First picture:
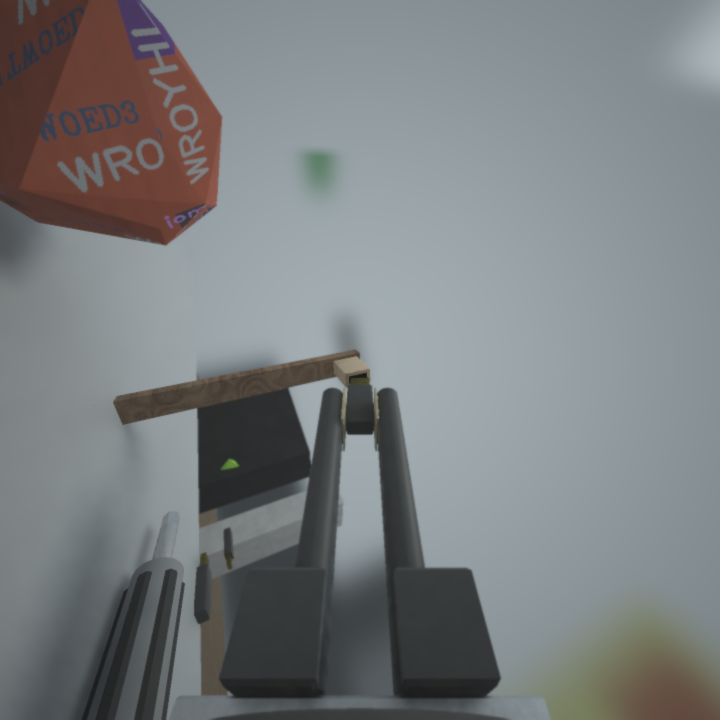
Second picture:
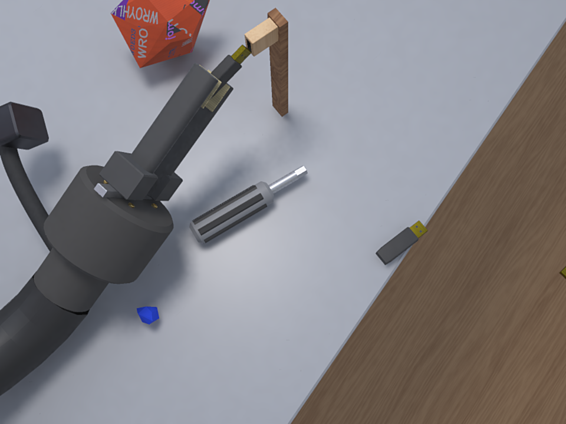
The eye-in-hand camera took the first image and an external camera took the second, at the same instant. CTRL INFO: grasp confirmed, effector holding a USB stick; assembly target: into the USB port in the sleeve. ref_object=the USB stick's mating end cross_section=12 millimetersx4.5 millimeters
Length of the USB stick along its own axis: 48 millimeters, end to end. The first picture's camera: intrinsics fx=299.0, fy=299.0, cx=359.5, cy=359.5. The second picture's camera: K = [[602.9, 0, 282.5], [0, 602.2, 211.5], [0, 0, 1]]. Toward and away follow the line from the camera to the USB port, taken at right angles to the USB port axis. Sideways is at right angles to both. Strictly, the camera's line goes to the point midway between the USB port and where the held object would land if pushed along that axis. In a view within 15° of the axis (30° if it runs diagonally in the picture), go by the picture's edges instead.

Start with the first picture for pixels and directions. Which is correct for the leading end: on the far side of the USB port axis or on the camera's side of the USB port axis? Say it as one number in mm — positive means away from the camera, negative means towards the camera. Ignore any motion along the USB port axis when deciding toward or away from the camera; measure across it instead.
1

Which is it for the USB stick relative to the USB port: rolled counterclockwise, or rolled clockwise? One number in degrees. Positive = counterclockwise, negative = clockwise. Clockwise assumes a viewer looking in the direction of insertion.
-2

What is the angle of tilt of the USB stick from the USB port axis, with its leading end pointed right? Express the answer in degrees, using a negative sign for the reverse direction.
20

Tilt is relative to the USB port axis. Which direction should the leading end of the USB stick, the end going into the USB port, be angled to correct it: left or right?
left

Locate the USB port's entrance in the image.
(358, 378)

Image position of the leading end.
(359, 380)

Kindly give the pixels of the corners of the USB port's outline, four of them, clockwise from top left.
(348, 376), (367, 372), (367, 379), (349, 383)

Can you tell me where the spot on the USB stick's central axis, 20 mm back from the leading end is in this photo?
(359, 397)

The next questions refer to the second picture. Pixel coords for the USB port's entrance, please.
(249, 45)

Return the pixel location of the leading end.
(247, 48)

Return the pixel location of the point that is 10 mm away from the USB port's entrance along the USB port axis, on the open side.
(238, 53)

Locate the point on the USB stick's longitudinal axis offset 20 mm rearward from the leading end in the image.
(228, 68)

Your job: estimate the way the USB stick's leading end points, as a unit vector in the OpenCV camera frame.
[0.71, -0.67, -0.22]

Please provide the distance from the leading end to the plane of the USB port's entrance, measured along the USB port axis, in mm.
3

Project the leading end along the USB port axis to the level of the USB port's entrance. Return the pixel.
(249, 46)

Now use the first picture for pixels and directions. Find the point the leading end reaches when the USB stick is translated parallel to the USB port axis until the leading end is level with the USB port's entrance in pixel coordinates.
(358, 379)
